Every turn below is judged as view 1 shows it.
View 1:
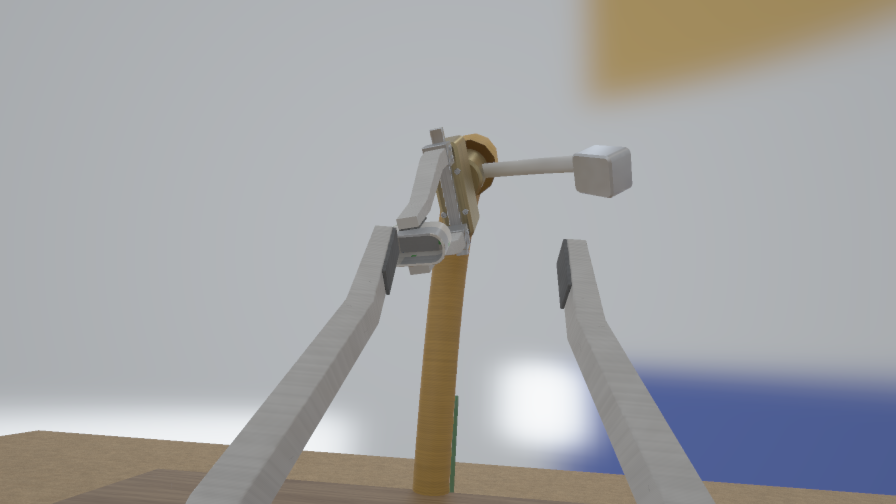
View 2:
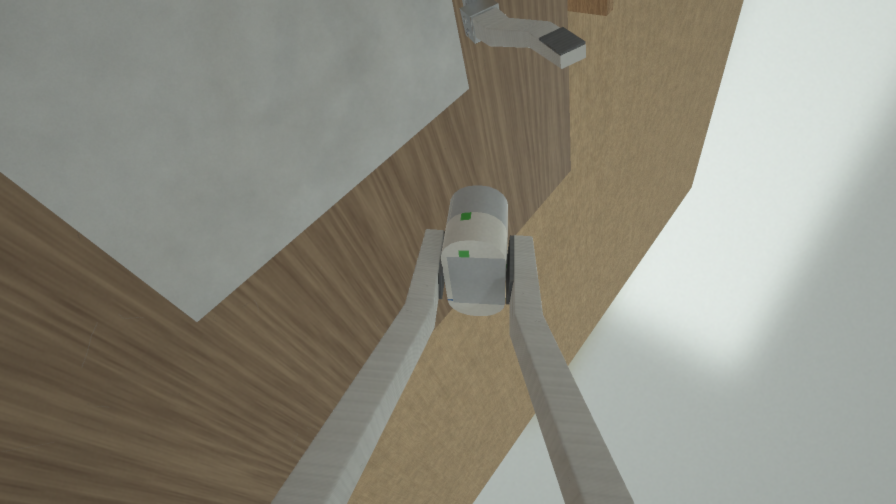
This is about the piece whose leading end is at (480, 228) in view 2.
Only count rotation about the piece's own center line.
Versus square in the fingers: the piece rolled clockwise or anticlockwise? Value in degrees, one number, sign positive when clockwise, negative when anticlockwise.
5
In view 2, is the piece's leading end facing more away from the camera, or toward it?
away
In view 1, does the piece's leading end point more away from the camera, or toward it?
toward
